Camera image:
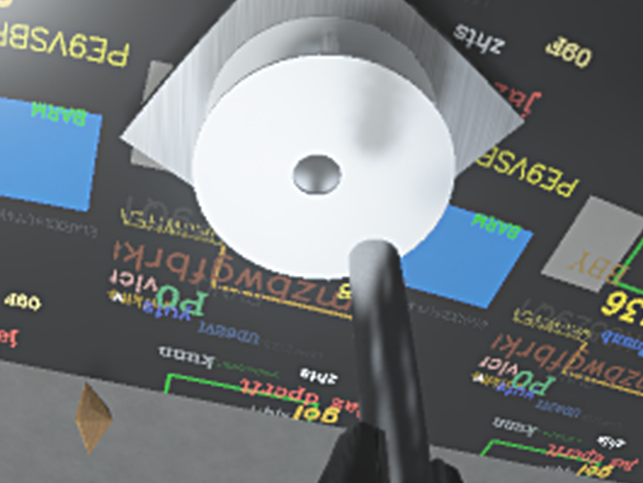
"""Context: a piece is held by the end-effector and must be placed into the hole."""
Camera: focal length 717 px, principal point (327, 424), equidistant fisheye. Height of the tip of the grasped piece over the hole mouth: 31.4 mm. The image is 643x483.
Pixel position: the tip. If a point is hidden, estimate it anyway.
(374, 259)
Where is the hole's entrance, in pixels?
(317, 175)
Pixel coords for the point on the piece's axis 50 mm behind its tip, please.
(391, 410)
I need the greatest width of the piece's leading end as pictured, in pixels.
52 px
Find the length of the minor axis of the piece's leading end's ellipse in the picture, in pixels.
41 px
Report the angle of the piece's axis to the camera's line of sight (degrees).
37 deg
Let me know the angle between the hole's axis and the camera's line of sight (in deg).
30 deg
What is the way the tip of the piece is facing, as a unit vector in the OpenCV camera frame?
[-0.02, -0.77, 0.64]
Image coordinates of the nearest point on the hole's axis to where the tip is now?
(318, 239)
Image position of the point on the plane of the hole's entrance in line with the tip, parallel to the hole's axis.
(366, 194)
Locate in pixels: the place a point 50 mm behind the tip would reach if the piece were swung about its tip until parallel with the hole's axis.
(391, 410)
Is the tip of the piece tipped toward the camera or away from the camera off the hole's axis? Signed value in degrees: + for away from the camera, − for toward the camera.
0
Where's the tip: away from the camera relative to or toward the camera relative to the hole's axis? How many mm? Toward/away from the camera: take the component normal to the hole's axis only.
away, 7.4 mm
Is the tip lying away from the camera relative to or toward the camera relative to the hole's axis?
away
